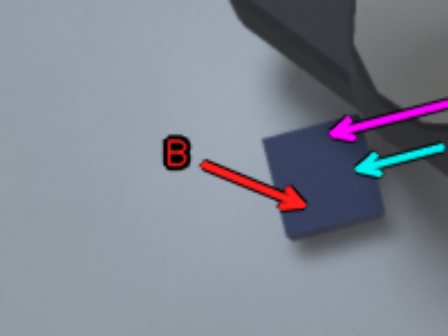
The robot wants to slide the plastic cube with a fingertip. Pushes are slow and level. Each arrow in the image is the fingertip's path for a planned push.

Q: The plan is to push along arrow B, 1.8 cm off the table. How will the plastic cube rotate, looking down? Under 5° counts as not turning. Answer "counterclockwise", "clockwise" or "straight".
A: counterclockwise
